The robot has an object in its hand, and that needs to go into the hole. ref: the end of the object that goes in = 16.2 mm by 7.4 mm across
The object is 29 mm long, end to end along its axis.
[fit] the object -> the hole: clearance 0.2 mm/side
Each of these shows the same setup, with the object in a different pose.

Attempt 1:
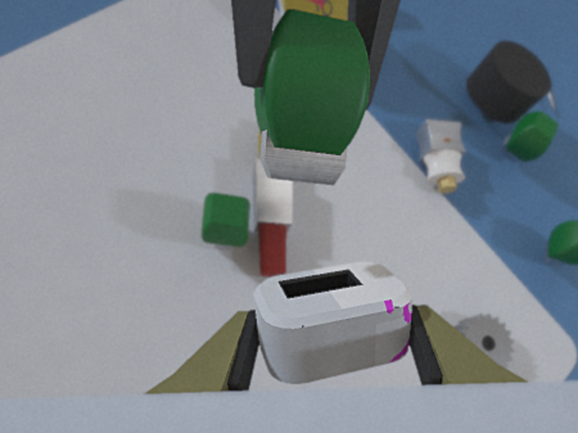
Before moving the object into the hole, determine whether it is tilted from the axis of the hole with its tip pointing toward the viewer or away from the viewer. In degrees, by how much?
toward, 13.4 degrees
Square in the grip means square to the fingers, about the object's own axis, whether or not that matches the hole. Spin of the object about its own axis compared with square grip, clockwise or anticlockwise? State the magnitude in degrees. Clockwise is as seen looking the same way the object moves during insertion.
clockwise, 22.4 degrees
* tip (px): [300, 181]
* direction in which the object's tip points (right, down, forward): [-0.11, 0.96, 0.27]

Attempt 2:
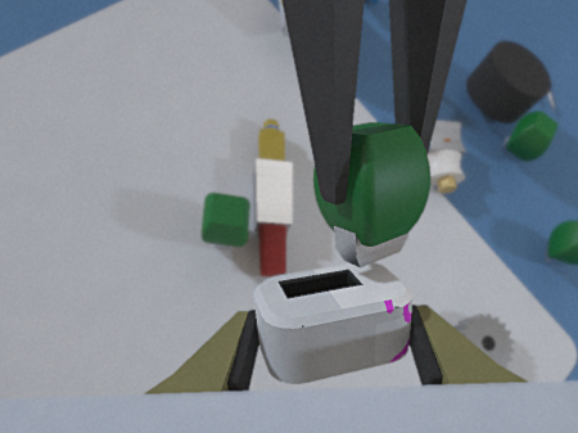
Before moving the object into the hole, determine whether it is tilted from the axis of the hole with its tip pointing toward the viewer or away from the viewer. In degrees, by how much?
toward, 0.4 degrees
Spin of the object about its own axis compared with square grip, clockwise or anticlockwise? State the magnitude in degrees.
0.0 degrees
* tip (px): [372, 256]
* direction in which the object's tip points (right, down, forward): [0.07, 0.87, 0.48]

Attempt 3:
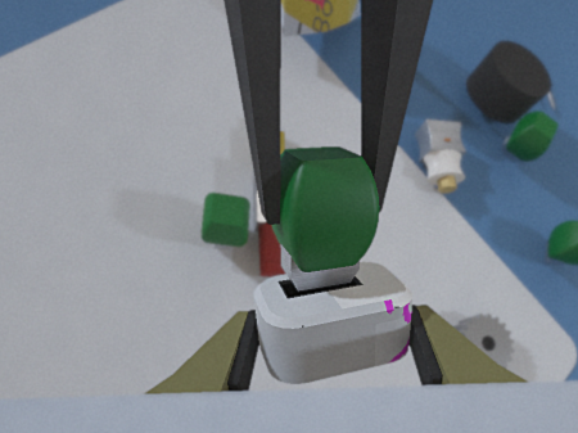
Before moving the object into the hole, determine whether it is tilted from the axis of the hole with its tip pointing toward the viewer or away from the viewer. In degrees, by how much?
toward, 0.6 degrees
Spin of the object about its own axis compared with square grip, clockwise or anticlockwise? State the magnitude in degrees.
anticlockwise, 3.0 degrees
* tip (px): [320, 281]
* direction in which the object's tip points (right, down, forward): [-0.02, 0.88, 0.48]

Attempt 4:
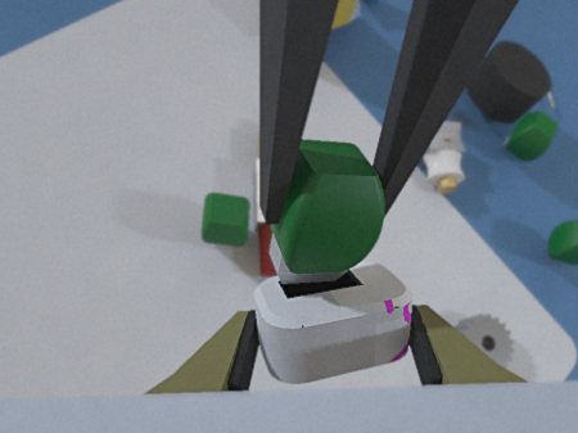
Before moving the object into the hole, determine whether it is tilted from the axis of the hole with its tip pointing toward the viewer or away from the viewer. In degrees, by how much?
away, 14.6 degrees
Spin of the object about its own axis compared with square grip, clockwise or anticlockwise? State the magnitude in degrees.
0.0 degrees
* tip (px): [305, 273]
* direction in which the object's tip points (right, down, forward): [-0.23, 0.71, 0.67]

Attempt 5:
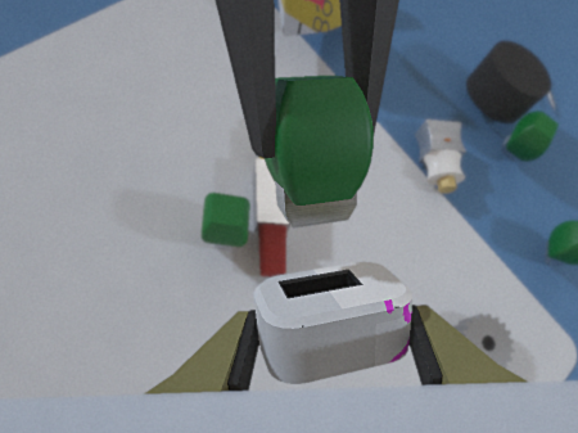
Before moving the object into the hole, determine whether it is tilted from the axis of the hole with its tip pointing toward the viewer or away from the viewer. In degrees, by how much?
0.0 degrees
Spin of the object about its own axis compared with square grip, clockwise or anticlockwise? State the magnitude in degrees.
clockwise, 12.8 degrees
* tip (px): [317, 220]
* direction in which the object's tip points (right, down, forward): [0.03, 0.87, 0.49]

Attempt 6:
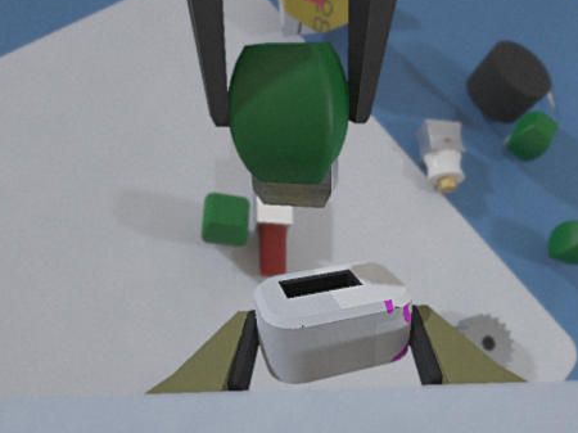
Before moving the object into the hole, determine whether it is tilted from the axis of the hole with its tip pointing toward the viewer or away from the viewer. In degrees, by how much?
away, 2.3 degrees
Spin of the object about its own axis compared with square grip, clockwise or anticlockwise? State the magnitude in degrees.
clockwise, 30.5 degrees
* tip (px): [297, 201]
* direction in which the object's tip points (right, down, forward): [0.02, 0.85, 0.52]

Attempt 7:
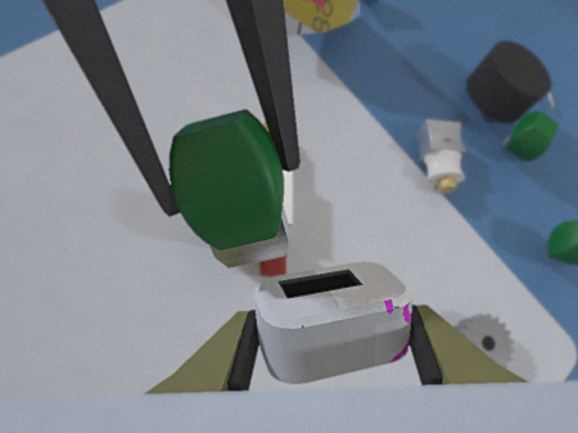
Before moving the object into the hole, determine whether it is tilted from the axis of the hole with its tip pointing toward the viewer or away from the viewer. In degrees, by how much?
away, 1.8 degrees
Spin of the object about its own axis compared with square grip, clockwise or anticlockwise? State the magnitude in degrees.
clockwise, 25.7 degrees
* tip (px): [257, 256]
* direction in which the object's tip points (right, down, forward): [0.22, 0.82, 0.52]
